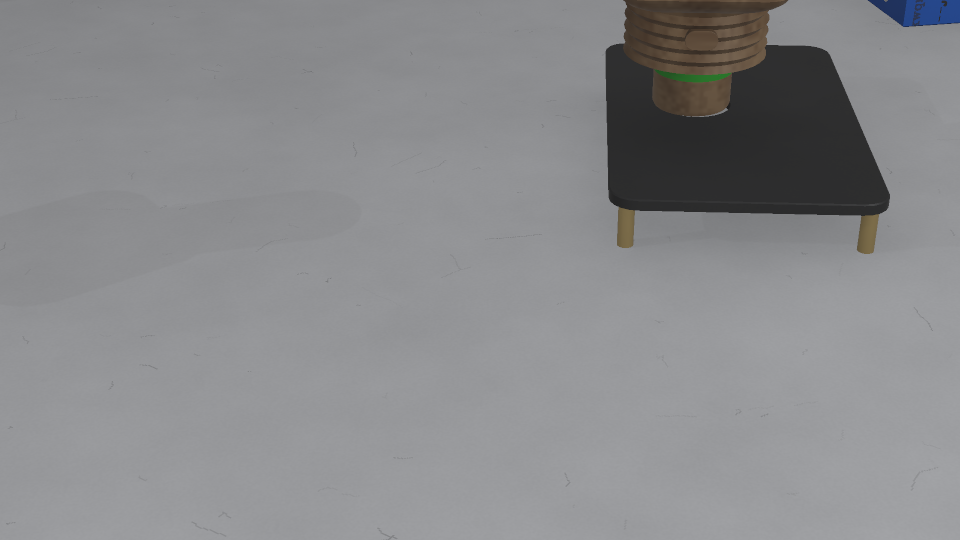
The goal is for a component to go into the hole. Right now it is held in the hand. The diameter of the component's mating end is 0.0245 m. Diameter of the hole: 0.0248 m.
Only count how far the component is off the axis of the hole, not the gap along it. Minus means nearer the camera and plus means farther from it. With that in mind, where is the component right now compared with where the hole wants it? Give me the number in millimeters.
-28.9 mm

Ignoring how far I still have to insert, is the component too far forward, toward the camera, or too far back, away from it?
It's too far forward.

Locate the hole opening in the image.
(693,102)

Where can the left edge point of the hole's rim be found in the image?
(657,100)

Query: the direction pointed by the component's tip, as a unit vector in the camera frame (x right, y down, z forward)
[0.01, 0.87, 0.49]

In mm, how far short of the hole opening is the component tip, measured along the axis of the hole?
11.8 mm

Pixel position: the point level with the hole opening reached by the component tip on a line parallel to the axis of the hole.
(688,136)
